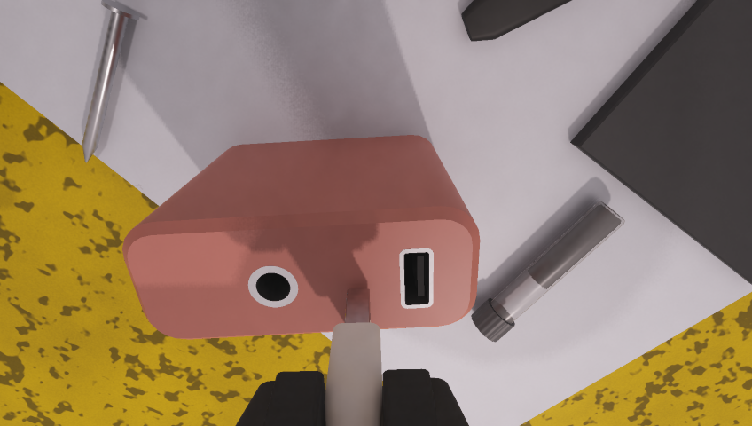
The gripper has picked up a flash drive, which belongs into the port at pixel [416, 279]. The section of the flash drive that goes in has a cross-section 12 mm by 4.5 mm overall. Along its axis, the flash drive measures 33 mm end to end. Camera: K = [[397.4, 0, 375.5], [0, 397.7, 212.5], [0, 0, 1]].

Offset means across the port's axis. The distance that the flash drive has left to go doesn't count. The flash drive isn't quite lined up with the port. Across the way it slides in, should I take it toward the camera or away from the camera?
toward
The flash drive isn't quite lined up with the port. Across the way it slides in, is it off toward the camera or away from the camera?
away
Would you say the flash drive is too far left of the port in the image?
Yes
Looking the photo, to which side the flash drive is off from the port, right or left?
Left
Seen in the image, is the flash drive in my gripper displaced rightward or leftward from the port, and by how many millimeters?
Leftward, 12 mm
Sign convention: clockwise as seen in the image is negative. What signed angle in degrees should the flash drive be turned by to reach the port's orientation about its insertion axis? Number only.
3
